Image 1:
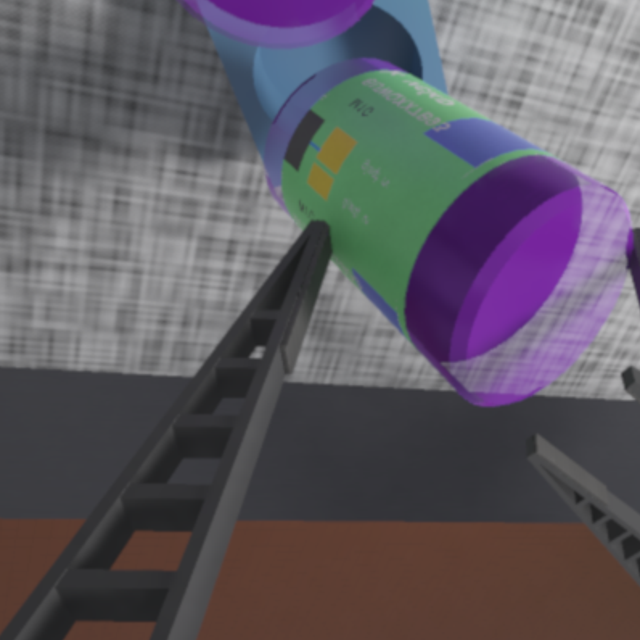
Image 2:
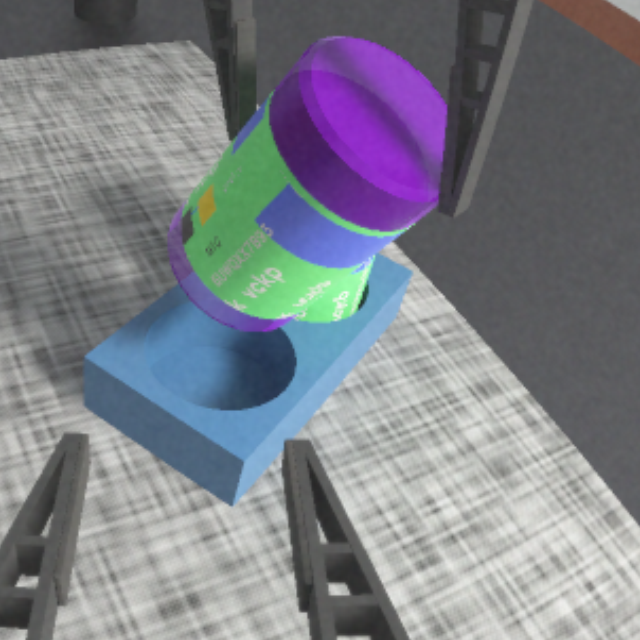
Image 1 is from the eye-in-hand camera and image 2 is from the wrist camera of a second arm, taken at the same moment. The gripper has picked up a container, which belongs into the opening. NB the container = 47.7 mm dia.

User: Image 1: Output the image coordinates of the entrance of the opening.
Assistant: (341, 78)
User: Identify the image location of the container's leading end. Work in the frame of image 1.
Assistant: (347, 142)
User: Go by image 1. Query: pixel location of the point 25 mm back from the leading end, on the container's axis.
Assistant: (399, 182)
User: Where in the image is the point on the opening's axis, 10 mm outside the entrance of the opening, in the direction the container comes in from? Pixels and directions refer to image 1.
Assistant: (341, 91)
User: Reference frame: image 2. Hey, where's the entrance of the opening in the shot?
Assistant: (221, 351)
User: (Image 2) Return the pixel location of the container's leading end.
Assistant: (237, 262)
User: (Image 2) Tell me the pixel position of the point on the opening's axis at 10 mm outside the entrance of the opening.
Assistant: (225, 330)
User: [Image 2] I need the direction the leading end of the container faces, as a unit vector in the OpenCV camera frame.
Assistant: [-0.42, 0.37, 0.82]
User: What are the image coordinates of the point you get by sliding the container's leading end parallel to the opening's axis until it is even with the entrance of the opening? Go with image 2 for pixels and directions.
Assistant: (220, 353)
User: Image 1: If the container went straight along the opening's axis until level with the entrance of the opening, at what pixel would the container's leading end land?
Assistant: (343, 80)
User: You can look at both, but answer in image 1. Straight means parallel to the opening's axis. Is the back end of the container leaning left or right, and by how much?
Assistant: Right, 27.3°
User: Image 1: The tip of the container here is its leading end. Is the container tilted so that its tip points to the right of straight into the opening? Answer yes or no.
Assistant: no
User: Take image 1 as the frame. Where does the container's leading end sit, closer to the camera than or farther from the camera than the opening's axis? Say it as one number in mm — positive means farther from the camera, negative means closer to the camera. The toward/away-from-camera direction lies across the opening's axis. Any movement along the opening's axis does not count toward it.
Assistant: 1.0
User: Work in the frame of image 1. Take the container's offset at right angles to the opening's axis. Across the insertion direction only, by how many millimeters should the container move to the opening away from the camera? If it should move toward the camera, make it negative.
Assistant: -1.0 mm
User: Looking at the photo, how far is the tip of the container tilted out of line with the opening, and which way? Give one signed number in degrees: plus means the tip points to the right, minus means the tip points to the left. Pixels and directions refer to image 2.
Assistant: -21.4°
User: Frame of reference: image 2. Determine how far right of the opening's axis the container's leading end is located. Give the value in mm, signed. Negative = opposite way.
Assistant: -0.2
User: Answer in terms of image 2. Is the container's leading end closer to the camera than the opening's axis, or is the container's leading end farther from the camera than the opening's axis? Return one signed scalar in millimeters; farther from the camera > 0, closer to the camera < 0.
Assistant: -1.1
